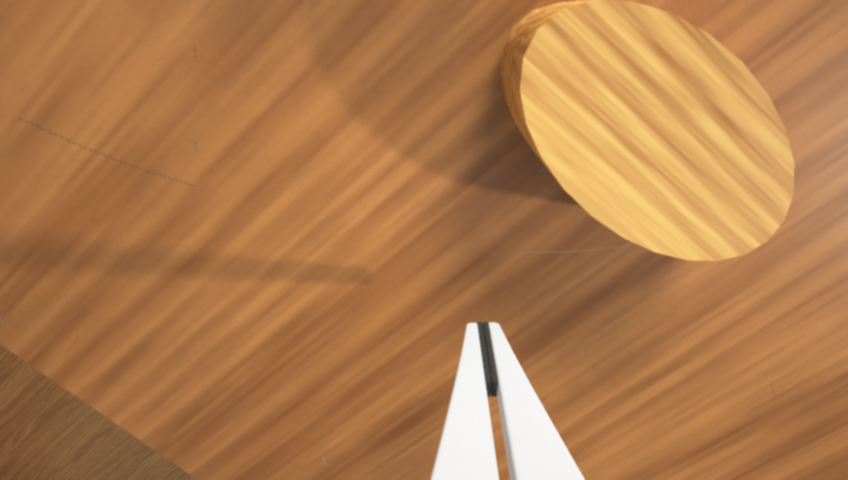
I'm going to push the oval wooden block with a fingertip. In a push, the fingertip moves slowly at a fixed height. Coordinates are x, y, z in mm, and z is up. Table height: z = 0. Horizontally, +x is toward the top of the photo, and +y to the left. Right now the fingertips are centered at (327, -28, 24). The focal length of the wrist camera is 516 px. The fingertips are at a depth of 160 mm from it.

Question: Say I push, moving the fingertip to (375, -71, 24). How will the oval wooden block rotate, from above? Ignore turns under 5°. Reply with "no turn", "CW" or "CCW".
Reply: CCW
